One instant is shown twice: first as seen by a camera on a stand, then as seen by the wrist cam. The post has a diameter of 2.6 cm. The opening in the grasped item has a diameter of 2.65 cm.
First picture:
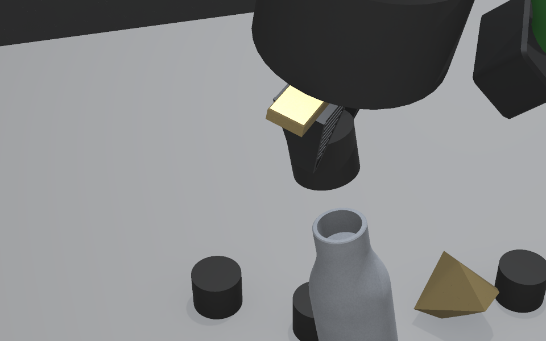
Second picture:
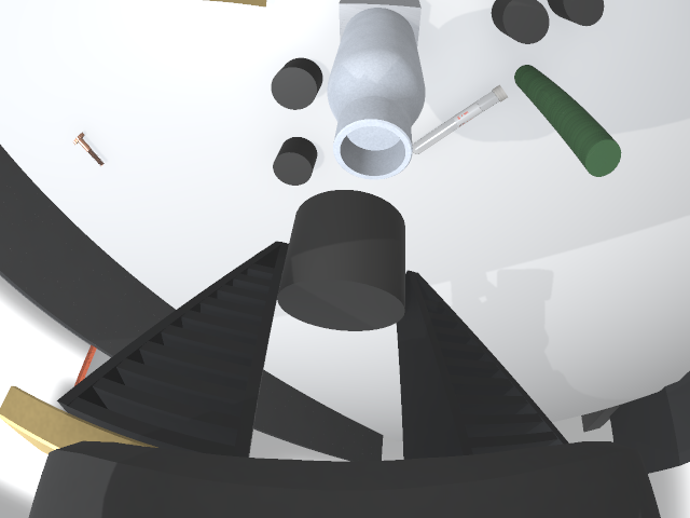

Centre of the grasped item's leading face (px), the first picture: (326, 169)
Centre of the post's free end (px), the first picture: (339, 224)
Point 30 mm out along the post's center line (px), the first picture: (331, 174)
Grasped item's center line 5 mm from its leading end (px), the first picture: (325, 161)
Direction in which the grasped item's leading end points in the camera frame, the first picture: [0.17, 0.79, 0.59]
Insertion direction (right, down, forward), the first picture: [0.17, 0.79, 0.59]
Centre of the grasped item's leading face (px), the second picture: (349, 227)
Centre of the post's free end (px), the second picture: (372, 152)
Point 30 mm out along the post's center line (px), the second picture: (367, 225)
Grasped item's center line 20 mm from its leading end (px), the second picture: (342, 292)
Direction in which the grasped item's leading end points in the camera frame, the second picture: [0.10, -0.85, 0.52]
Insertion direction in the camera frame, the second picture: [0.10, -0.85, 0.52]
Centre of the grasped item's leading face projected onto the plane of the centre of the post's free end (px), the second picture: (357, 159)
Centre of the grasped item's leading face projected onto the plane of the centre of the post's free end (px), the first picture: (334, 217)

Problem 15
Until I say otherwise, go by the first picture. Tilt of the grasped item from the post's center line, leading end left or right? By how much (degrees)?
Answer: 0°

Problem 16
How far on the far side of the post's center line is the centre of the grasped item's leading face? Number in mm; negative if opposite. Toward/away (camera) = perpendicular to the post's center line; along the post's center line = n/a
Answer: +5.7

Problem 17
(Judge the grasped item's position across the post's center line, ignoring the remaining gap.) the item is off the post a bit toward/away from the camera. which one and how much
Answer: away, 5.7 mm

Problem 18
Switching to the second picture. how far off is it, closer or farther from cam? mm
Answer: farther, 3.4 mm

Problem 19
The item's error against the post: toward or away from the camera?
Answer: Away
